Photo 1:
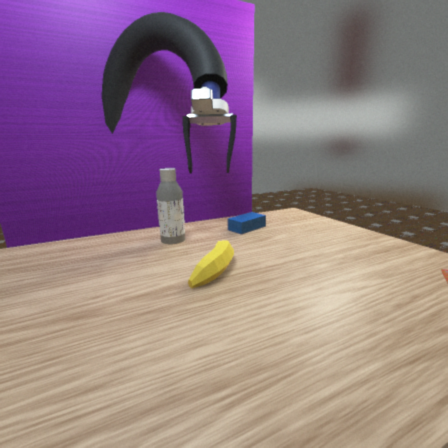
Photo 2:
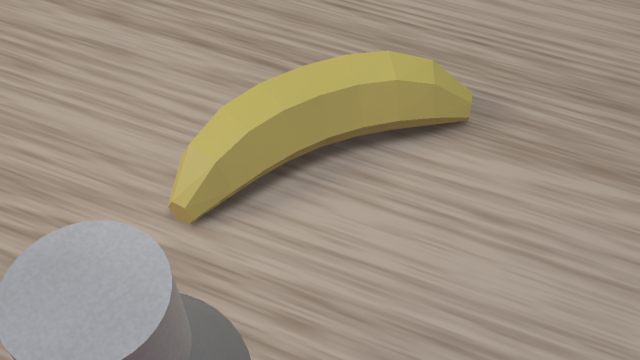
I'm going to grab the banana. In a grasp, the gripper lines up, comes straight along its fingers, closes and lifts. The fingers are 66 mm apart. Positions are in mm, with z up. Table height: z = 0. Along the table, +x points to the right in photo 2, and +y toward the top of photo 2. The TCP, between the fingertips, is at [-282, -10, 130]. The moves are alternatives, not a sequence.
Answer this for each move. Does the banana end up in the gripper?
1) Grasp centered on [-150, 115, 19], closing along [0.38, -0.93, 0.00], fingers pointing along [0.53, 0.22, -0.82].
Yes.
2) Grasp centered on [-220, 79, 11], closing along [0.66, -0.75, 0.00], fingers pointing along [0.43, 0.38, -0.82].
Yes.
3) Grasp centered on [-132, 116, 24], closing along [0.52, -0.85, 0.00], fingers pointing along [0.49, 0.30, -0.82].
No.
